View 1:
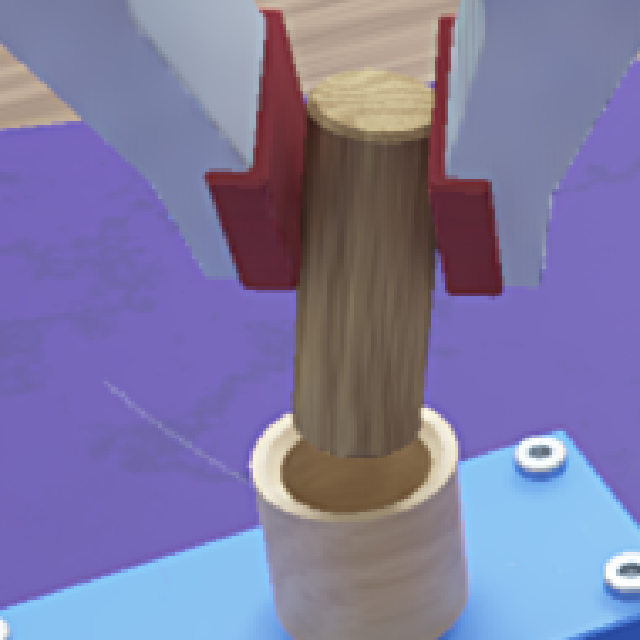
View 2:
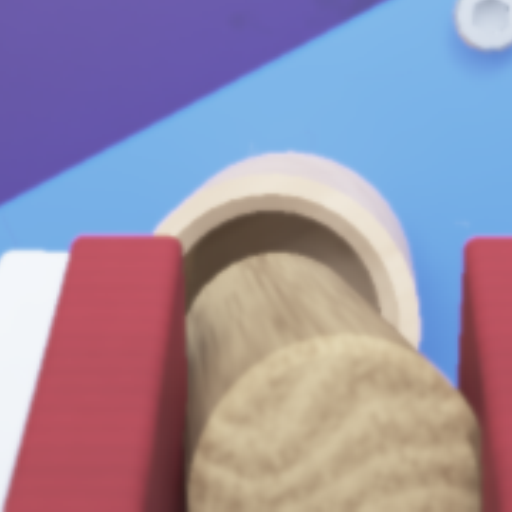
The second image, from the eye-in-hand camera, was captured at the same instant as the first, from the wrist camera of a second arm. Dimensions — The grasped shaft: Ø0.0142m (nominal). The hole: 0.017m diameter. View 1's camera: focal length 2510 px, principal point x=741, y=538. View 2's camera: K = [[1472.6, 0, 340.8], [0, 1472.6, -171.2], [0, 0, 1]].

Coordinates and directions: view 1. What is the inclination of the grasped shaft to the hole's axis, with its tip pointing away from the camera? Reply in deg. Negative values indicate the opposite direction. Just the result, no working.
-1
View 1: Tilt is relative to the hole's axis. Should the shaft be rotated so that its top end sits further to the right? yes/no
no
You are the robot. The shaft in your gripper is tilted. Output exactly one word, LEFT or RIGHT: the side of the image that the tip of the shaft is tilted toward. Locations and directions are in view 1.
LEFT
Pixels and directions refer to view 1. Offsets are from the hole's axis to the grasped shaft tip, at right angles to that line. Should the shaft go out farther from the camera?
Yes
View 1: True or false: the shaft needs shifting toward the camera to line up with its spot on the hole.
False
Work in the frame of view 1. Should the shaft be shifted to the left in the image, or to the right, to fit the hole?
It should be shifted to the left.
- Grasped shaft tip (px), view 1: x=356, y=424
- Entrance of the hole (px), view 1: x=354, y=456
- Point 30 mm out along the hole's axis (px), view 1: x=325, y=229
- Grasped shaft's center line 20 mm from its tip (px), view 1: x=366, y=269
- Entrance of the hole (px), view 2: x=270, y=326
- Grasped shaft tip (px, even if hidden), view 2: x=276, y=353
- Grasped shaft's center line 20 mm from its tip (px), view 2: x=302, y=410
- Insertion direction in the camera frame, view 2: [0.03, 0.14, 0.99]
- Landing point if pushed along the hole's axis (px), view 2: x=280, y=338
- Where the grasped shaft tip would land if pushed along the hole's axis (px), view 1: x=361, y=461
